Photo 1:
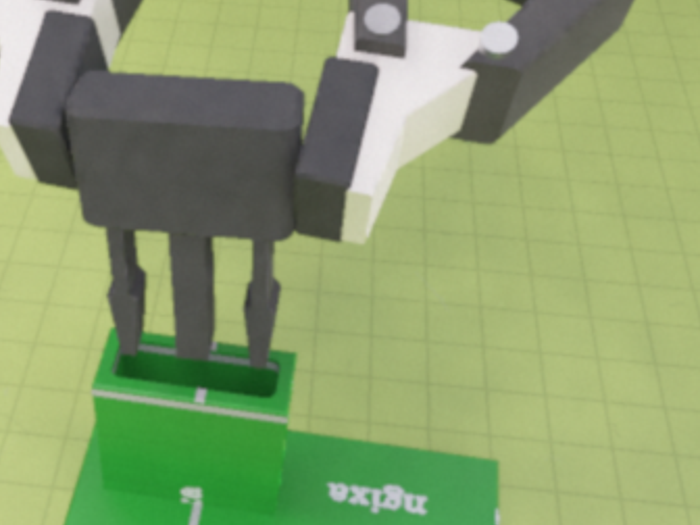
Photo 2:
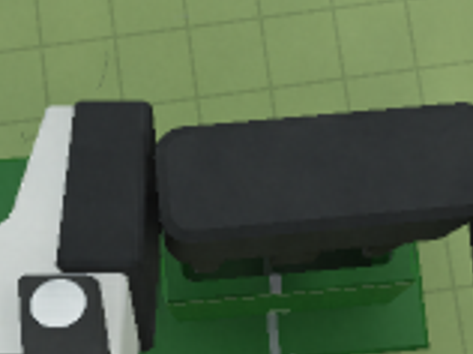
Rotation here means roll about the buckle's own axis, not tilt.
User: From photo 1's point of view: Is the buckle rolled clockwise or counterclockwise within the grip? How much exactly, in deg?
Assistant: Counterclockwise, 6°

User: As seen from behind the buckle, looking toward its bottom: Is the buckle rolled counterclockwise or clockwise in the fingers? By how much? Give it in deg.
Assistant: Counterclockwise, 6°
